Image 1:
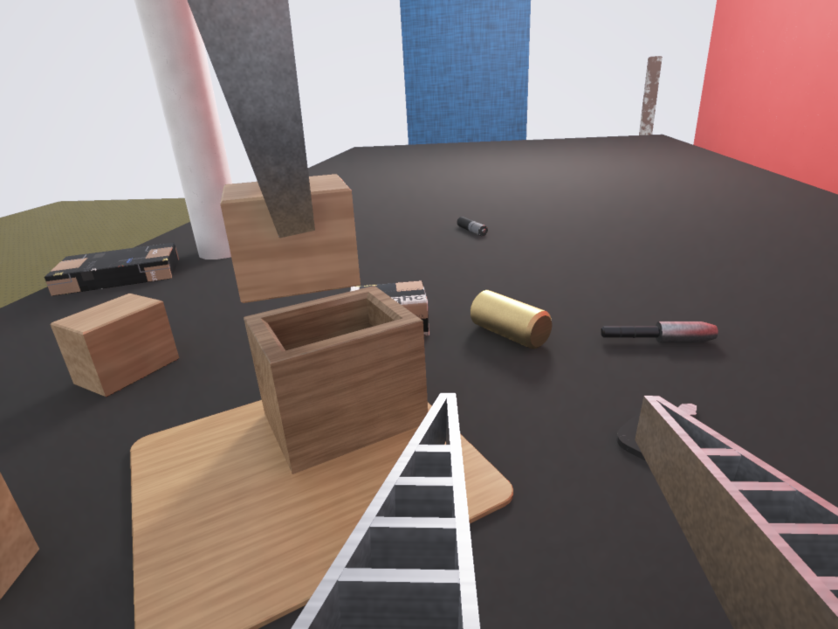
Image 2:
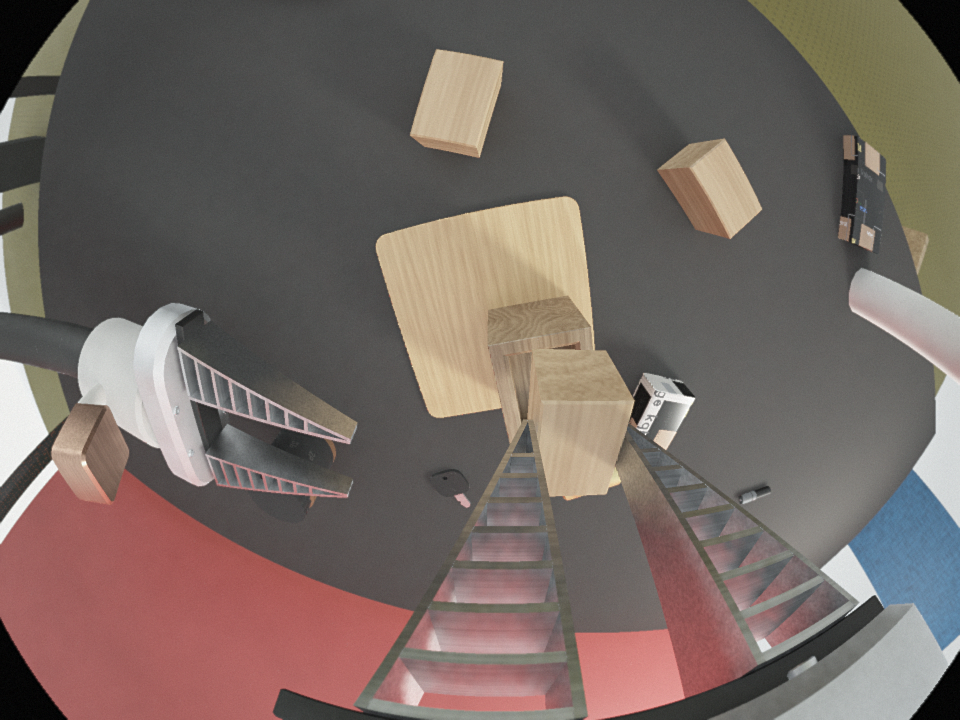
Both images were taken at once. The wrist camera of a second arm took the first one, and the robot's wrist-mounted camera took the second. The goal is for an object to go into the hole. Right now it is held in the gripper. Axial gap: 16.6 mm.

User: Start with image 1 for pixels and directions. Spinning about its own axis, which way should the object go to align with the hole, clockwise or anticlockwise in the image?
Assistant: It should go anticlockwise.
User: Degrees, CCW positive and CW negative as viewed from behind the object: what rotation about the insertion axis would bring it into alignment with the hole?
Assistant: 11.6°
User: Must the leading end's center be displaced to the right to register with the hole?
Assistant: Yes
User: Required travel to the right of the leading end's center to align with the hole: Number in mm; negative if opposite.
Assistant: 10
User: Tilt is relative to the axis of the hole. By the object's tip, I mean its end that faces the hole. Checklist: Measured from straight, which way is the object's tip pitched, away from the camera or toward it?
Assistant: The tip is pitched 2.0° away from the camera.
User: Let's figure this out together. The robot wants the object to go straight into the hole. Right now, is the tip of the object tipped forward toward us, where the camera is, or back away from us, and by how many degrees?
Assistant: Back away from us, 2.0 degrees.
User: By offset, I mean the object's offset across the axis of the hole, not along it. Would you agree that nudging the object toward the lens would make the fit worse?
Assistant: No
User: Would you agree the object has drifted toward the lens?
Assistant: No
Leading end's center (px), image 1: [299, 280]
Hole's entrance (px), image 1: [330, 318]
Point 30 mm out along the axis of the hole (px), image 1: [320, 246]
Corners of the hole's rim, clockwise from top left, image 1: [266, 318], [366, 294], [396, 317], [286, 347]
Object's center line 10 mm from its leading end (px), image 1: [295, 256]
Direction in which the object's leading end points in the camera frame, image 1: [0.04, 0.90, 0.44]
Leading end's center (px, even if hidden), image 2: [563, 395]
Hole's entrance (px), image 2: [548, 393]
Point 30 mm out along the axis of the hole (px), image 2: [558, 433]
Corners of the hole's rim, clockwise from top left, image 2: [508, 358], [576, 346], [582, 424], [523, 434]
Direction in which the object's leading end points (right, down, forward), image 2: [0.04, -0.48, 0.88]
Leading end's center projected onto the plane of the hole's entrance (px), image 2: [557, 375]
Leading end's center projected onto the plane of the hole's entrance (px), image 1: [305, 319]
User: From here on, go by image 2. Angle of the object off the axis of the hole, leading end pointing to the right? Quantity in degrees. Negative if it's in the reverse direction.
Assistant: 2.1
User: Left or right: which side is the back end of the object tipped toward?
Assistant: Left
